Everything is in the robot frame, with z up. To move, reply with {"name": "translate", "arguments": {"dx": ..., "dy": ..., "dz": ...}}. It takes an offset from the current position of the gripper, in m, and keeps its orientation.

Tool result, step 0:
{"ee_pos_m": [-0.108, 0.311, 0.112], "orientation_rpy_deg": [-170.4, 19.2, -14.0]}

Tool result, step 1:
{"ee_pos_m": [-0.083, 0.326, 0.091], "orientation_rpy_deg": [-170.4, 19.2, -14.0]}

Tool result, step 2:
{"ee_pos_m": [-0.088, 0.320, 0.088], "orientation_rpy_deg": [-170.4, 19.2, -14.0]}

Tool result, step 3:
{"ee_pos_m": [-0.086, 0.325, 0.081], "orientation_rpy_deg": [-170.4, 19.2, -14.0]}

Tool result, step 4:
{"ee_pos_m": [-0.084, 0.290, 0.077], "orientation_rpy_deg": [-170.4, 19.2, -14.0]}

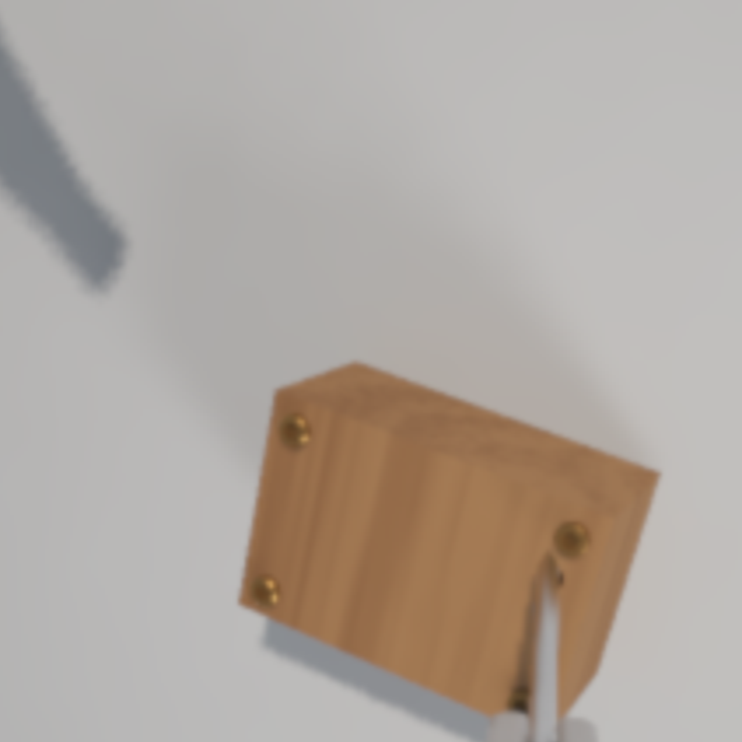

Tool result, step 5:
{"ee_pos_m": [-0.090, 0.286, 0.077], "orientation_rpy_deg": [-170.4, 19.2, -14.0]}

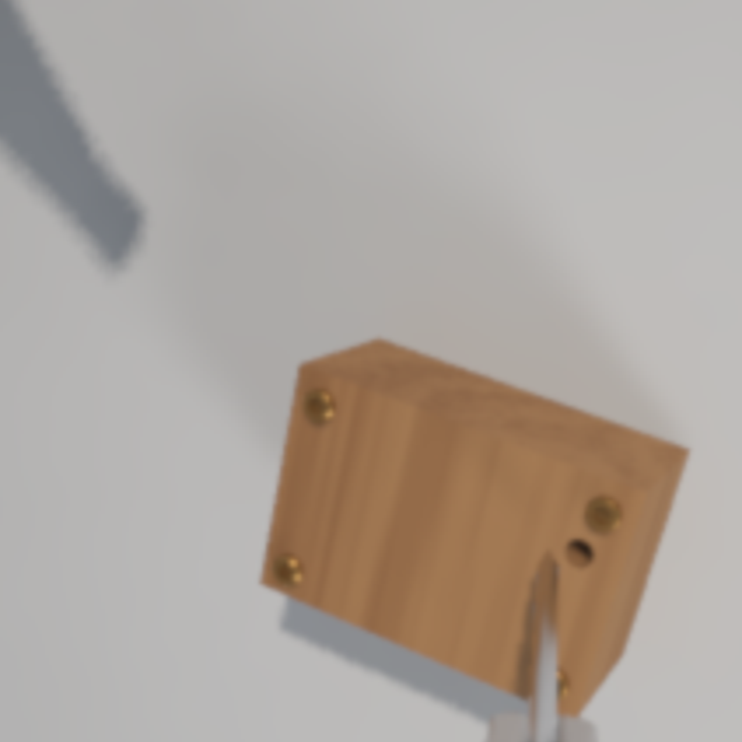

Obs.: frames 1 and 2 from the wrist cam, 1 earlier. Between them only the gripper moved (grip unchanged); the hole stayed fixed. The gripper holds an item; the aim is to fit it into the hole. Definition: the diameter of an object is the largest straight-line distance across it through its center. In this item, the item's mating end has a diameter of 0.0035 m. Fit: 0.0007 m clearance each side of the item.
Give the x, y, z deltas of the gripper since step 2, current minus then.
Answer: [-0.002, -0.034, -0.011]
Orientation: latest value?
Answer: [-170.4, 19.2, -14.0]
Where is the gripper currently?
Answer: [-0.090, 0.286, 0.077]
